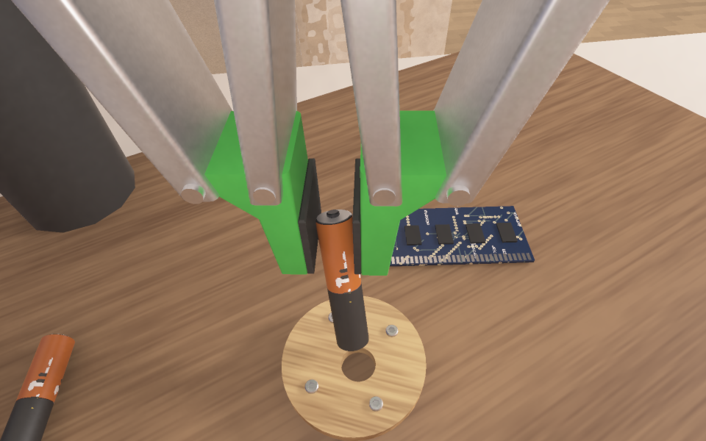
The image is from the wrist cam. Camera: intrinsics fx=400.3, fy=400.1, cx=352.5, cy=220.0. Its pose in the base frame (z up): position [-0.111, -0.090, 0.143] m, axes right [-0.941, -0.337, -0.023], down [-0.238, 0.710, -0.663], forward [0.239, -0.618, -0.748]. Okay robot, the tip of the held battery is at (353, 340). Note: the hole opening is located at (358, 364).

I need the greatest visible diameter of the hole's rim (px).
35 px
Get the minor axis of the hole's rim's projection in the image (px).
34 px
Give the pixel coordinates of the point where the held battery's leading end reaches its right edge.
(368, 339)
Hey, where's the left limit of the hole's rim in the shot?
(341, 364)
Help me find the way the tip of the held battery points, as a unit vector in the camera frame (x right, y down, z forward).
[0.13, 0.91, 0.39]
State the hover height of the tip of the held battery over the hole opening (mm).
8.8 mm
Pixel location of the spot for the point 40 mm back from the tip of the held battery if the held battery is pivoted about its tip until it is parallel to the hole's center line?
(349, 270)
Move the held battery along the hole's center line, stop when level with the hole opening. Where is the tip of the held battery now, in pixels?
(353, 352)
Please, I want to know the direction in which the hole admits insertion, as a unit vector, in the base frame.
[0.00, 0.00, -1.00]
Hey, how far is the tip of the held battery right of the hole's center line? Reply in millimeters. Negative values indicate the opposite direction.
-1.4
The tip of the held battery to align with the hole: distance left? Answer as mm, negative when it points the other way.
-1.4
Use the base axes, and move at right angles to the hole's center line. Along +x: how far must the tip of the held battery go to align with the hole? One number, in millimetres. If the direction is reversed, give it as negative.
-2.9
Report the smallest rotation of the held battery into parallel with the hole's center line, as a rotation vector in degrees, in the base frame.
[-22, -14, 0]
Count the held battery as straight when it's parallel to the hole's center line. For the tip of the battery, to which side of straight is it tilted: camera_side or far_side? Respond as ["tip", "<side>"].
["tip", "camera_side"]
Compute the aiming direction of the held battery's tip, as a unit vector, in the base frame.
[-0.24, 0.37, -0.90]
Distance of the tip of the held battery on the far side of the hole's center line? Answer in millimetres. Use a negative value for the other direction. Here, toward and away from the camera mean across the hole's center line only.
4.2
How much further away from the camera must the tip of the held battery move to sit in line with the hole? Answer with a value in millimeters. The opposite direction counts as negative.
-4.2
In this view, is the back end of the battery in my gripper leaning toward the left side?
Yes
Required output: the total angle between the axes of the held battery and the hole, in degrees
26 deg
